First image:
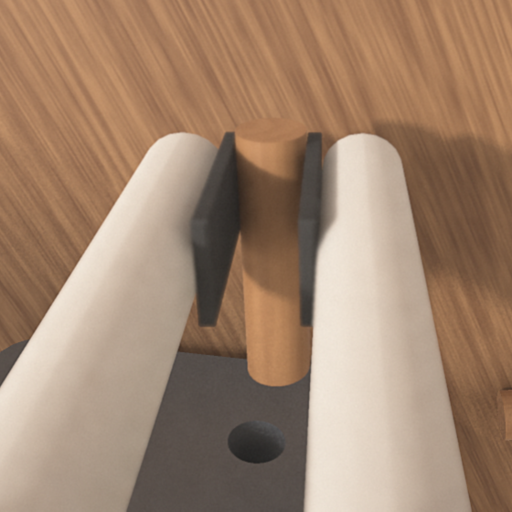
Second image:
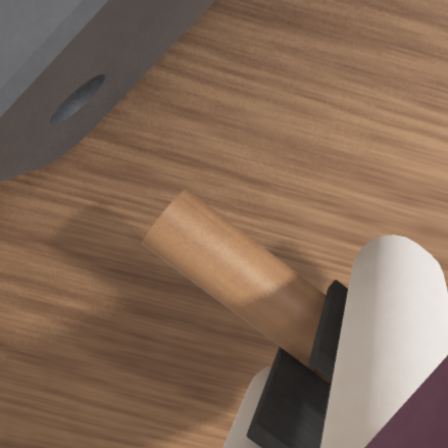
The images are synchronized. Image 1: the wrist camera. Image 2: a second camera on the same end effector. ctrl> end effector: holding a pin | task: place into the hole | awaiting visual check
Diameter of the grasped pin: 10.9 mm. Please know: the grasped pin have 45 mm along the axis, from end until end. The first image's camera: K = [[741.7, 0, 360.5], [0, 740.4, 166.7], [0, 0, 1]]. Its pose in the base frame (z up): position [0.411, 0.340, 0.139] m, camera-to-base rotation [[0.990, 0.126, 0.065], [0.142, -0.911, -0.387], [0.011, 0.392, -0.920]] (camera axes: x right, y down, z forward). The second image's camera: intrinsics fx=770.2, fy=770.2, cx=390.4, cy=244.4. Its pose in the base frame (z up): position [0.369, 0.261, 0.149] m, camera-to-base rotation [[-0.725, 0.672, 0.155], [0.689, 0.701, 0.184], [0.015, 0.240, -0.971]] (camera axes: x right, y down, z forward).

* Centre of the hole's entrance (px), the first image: (256, 441)
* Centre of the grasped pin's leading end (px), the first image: (278, 365)
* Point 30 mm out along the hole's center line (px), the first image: (271, 311)
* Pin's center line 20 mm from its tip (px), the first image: (275, 268)
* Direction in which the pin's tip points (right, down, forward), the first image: [-0.02, 0.92, 0.40]
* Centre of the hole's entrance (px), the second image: (77, 99)
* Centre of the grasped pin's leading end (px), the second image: (164, 216)
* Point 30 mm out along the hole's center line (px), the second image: (220, 237)
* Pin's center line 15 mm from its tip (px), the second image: (242, 275)
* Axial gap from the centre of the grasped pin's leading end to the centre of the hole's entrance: 22 mm
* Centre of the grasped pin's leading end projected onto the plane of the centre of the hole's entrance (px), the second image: (56, 113)
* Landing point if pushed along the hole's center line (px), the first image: (267, 458)

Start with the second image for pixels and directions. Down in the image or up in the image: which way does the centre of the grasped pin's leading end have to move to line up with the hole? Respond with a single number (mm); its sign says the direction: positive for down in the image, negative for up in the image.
-4

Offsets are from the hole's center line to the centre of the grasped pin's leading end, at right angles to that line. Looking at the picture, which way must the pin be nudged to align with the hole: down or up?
Up

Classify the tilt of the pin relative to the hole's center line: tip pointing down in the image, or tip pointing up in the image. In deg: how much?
7 degrees down

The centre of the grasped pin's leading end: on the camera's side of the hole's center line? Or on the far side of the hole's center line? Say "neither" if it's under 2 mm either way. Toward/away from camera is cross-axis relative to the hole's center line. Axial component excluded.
Camera's side

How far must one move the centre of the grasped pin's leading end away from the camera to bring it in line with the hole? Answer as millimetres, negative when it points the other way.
+3

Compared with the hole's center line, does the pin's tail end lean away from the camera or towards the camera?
Towards

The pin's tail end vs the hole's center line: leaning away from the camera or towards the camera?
Towards

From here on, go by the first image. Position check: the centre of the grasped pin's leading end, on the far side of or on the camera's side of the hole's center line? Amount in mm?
4 mm to the camera's side

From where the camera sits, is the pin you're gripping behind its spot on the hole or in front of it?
In front
